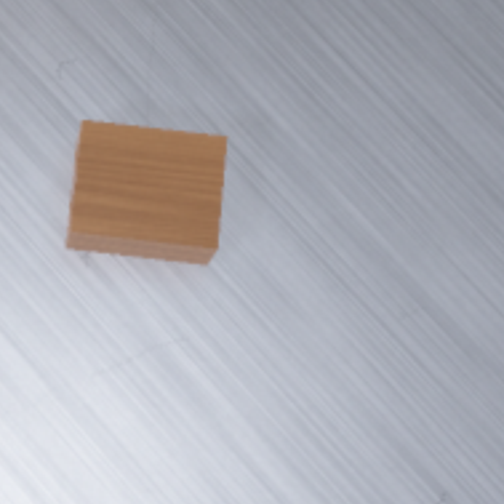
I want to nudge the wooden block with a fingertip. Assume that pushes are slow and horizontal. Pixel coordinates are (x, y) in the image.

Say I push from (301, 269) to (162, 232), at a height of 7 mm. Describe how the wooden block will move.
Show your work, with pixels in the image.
In the image, it goes mostly left.
The center of mass is at (145, 193).
The push's line passes below the center of mass.
Pushing left, below the center of mass, turns it clockwise.
Answer: It slides, and turns clockwise by about 30° (seen from above).
